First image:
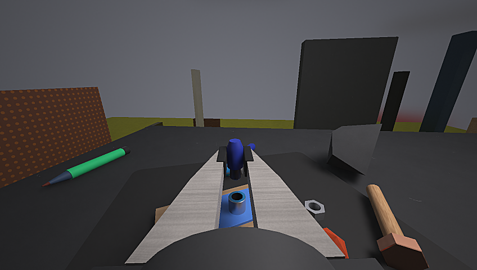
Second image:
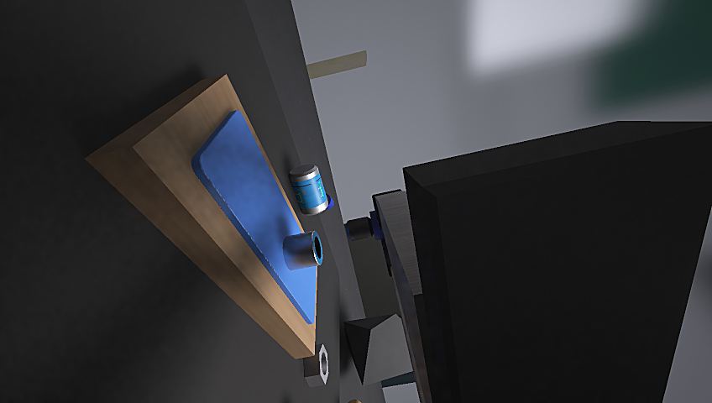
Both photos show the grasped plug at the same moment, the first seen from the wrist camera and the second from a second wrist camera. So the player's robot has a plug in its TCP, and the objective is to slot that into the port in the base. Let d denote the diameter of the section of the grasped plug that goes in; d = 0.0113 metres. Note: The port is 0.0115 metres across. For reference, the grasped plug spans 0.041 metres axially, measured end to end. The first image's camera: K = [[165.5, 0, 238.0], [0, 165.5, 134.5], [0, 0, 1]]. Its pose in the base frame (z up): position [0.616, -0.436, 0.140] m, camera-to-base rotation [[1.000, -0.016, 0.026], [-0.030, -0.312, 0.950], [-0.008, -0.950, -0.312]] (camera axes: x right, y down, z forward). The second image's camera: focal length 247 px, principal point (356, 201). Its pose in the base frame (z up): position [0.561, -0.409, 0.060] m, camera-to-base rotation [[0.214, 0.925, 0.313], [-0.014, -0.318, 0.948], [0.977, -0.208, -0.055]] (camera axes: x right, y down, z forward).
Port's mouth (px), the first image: (237, 196)
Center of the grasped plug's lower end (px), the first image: (235, 178)
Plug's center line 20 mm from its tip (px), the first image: (235, 160)
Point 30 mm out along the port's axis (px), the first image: (236, 170)
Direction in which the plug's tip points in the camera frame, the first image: [0.01, 0.95, 0.31]
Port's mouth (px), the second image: (317, 247)
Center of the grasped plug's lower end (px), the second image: (347, 231)
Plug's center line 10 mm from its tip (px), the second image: (365, 227)
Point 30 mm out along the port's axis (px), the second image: (375, 235)
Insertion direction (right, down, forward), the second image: [-0.98, 0.21, 0.05]
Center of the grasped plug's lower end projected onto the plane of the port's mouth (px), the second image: (319, 237)
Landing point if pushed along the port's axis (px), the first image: (235, 190)

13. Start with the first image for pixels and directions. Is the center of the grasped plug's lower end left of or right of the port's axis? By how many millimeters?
1.5 mm left

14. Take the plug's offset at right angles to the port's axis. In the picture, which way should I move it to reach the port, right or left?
right

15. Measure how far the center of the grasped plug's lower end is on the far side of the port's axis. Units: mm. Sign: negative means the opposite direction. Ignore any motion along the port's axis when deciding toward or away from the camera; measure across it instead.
+9.0

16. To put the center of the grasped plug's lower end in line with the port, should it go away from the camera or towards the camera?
Towards
